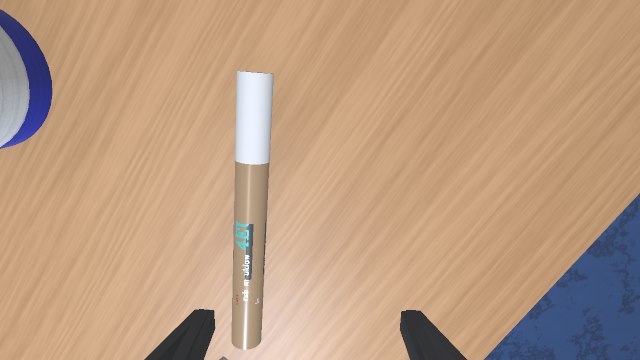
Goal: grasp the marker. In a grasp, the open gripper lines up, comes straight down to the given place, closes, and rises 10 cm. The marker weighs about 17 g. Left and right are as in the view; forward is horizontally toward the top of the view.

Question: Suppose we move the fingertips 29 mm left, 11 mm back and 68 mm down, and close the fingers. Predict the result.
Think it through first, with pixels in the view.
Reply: Open fingertips: [191, 254] and [312, 255]
Their height above the table: 8 mm
Way in: clear.
The fingers overlap it by 9 mm from their tips.
Width at the pads: 15 mm
Once gripped, the pads press on it head-on.
Weight: about 17 g
Center of mass: [250, 218], 20 mm horizontally from the middle of where it's gripped
The pads can hold that.
Answer: It's held firmly, and lifts cleanly.
